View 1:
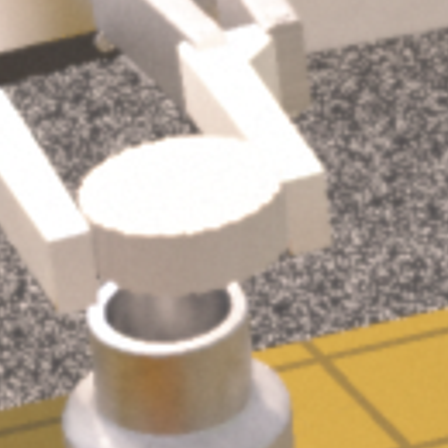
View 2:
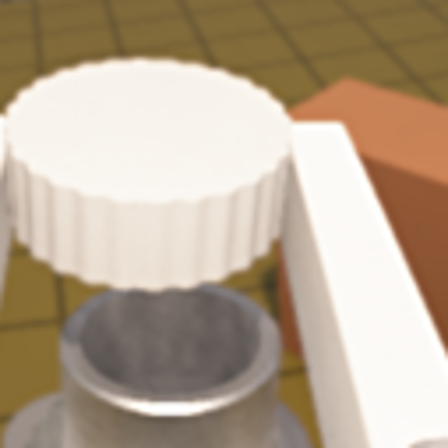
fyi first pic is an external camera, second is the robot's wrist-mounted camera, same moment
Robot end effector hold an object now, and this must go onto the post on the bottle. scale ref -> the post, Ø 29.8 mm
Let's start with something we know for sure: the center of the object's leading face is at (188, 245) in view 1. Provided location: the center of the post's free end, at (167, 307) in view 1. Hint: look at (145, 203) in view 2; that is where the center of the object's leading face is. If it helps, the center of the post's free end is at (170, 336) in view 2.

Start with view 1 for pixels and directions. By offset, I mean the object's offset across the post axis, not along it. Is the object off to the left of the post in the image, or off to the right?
It's off to the right.

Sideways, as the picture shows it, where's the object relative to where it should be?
Too far right

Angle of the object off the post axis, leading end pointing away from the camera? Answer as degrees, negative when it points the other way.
-4

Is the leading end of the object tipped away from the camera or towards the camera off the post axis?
towards

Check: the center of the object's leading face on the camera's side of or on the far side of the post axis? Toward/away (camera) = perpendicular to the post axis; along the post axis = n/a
camera's side

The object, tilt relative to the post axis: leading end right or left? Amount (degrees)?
right, 3 degrees

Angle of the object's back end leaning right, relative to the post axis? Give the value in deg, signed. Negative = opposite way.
-3
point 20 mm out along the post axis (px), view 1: (158, 214)
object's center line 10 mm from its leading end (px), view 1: (182, 195)
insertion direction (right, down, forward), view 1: [0.08, 0.90, 0.43]
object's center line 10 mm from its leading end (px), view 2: (147, 138)
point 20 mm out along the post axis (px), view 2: (171, 209)
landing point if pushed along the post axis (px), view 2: (146, 306)
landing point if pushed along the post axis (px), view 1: (195, 323)

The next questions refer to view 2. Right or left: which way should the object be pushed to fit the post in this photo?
It should be pushed to the right.

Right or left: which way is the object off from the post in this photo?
It's off to the left.
